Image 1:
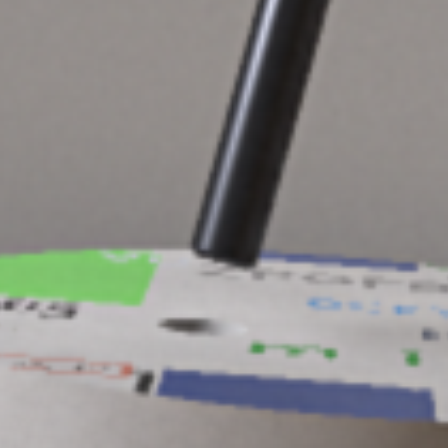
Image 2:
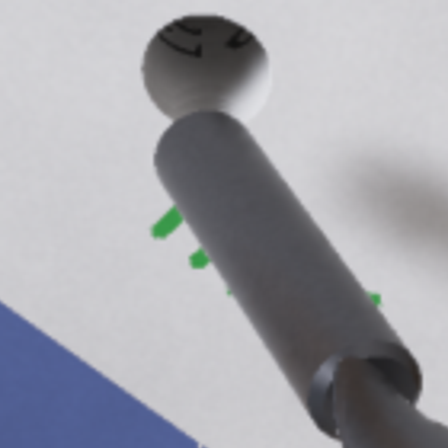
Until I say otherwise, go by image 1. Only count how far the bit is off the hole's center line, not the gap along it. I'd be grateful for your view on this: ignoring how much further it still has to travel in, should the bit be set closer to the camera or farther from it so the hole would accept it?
farther
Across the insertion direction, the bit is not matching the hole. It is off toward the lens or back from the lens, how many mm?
Toward the lens, 3.1 mm.
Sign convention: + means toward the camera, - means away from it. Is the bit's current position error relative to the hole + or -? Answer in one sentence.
The error is +.
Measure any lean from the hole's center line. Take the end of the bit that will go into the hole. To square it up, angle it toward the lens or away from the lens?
Away from the lens
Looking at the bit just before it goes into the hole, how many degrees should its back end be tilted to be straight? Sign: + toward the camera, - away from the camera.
+10°
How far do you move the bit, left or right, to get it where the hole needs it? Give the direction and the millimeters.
1.8 mm left
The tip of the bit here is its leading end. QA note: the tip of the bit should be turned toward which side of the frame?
Right
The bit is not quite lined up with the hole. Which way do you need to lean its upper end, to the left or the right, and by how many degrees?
To the left, 11°
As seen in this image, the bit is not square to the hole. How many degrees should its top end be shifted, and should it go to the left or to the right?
11 degrees, to the left
